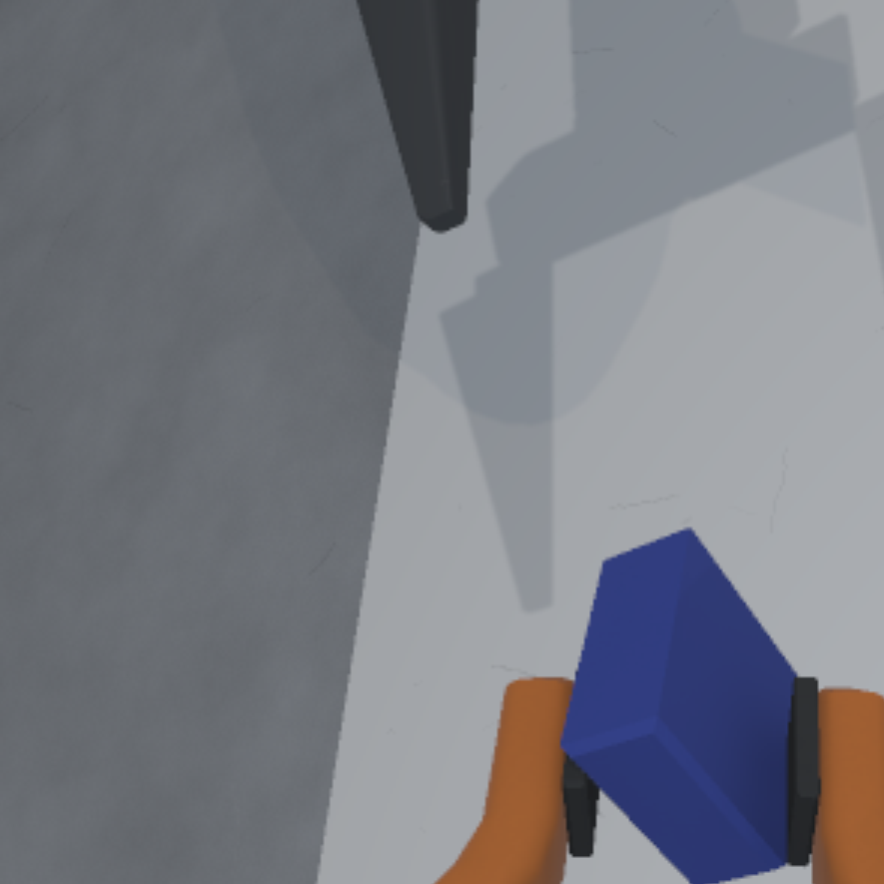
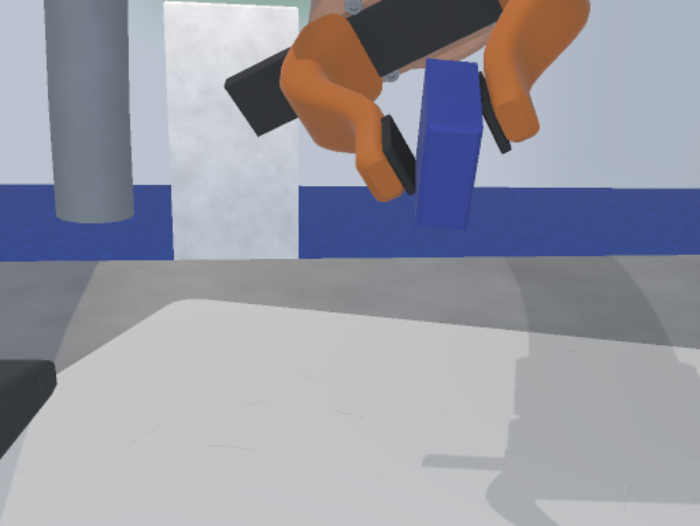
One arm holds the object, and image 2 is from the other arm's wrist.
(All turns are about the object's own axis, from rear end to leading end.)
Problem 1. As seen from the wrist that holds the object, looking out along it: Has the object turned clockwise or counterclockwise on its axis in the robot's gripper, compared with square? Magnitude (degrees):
31.2 degrees counterclockwise
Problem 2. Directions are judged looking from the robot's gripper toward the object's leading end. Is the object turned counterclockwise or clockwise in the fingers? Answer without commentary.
counterclockwise
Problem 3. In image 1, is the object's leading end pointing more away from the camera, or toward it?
away
